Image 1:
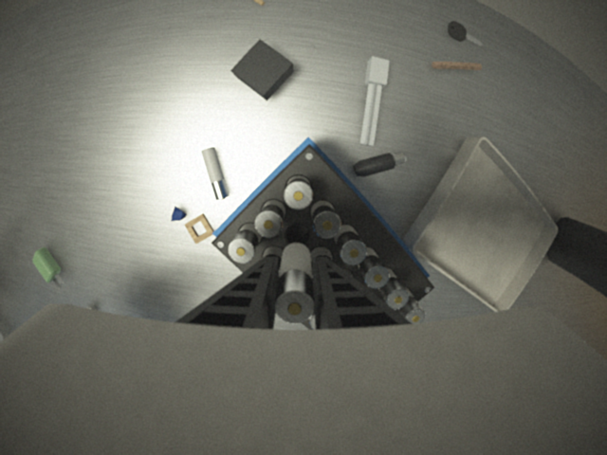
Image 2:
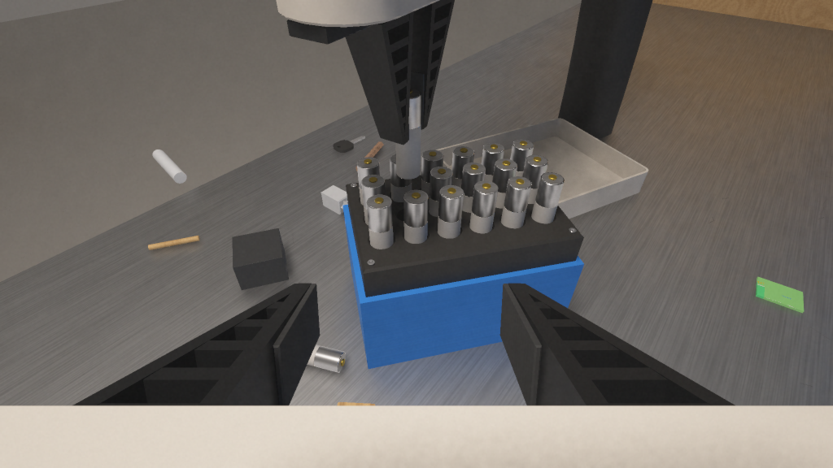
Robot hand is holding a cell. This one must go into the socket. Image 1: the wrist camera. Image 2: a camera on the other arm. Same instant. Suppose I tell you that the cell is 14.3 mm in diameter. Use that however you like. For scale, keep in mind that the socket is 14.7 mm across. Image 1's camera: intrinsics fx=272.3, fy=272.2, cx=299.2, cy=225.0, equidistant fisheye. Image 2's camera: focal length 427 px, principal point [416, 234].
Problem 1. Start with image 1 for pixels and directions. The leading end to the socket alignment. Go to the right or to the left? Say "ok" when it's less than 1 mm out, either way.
ok
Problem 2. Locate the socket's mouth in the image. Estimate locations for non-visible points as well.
[297, 235]
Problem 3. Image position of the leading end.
[296, 255]
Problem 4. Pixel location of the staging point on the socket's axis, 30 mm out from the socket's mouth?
[297, 253]
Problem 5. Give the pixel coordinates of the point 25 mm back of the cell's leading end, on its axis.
[295, 276]
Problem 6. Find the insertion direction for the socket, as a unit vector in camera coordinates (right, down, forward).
[0.00, -0.27, 0.96]
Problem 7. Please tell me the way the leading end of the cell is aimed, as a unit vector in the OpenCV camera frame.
[0.00, -0.27, 0.96]
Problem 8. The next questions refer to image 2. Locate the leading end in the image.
[408, 173]
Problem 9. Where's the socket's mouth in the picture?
[408, 213]
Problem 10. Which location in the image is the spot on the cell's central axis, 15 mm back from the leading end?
[408, 151]
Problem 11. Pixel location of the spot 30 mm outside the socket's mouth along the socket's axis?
[407, 175]
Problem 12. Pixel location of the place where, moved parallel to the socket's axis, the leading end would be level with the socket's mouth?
[408, 214]
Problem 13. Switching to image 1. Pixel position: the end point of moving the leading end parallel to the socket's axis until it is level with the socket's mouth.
[296, 236]
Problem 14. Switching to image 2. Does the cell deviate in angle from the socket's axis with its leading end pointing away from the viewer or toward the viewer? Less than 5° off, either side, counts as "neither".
neither
